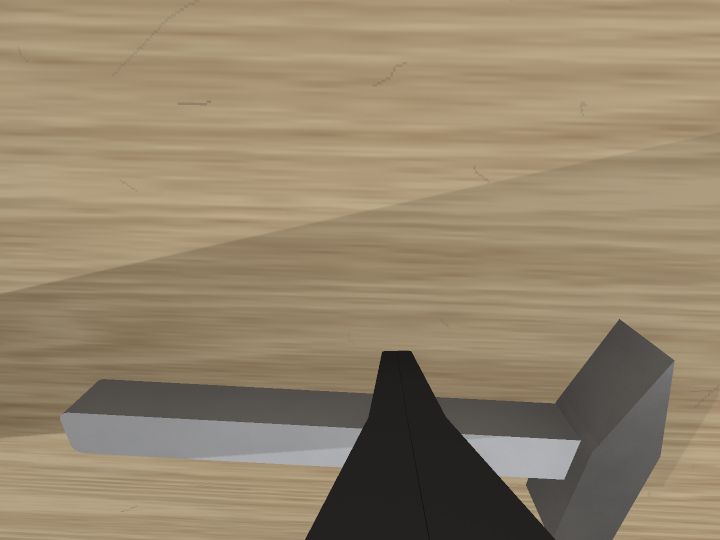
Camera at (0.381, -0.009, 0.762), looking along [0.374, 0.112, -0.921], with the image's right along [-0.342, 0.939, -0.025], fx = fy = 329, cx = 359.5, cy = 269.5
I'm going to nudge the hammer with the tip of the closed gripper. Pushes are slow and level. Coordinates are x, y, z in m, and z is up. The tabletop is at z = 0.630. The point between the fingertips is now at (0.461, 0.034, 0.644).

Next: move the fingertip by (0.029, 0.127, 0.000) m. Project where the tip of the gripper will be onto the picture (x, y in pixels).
(603, 471)

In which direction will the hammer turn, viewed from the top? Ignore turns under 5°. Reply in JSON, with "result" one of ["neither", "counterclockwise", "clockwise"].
{"result": "neither"}
